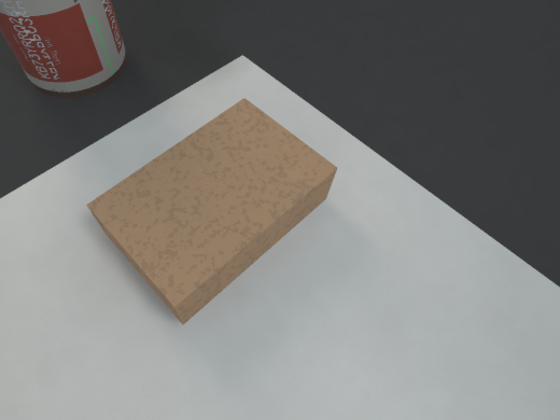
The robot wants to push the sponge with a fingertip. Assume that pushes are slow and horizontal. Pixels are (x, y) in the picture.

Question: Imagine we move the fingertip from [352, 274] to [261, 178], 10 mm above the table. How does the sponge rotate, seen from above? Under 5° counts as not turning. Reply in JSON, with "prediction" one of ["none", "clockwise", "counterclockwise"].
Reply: {"prediction": "counterclockwise"}
